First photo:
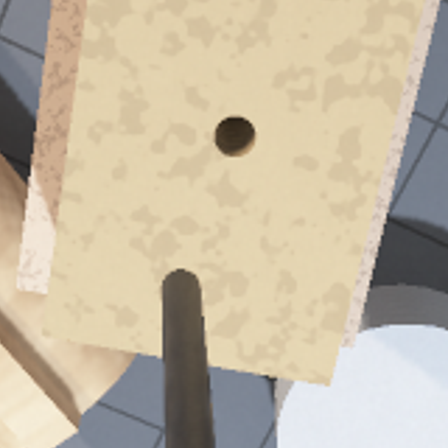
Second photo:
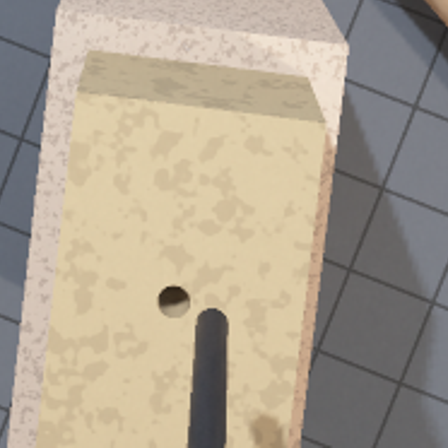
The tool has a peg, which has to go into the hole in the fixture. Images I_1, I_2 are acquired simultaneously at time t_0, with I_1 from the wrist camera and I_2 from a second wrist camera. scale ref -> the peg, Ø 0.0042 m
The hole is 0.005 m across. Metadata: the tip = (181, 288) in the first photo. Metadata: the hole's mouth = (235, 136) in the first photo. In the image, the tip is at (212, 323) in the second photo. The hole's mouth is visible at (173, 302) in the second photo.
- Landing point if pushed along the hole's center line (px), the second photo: (207, 245)
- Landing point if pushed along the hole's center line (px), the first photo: (189, 204)
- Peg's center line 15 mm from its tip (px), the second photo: (209, 386)

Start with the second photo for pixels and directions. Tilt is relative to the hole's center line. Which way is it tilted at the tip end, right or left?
right
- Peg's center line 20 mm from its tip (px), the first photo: (185, 354)
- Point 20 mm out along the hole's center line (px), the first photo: (234, 190)

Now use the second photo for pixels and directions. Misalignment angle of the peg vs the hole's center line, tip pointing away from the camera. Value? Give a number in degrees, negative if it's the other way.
-4

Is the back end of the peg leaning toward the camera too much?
No

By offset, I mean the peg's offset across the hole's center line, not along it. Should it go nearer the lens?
No

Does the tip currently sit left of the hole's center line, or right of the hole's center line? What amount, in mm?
Right, 5.2 mm

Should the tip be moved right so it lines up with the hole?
No

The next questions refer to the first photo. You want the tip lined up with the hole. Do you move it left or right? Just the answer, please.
Right

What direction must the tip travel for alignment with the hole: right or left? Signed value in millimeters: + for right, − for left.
5.0
